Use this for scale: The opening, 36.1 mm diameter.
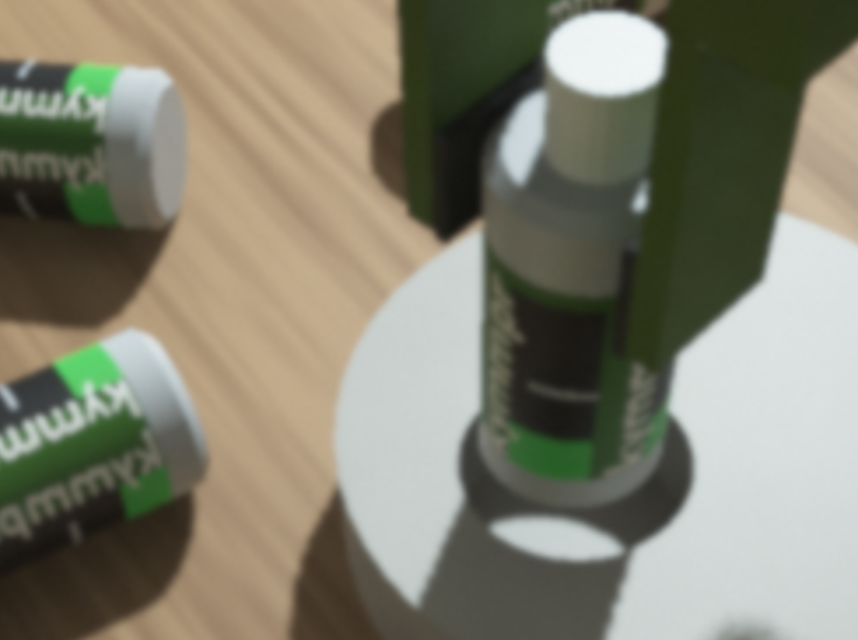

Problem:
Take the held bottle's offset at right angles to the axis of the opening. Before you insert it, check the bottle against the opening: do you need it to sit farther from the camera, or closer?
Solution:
Farther

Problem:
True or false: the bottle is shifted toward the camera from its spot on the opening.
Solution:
True

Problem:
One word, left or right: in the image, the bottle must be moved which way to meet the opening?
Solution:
right
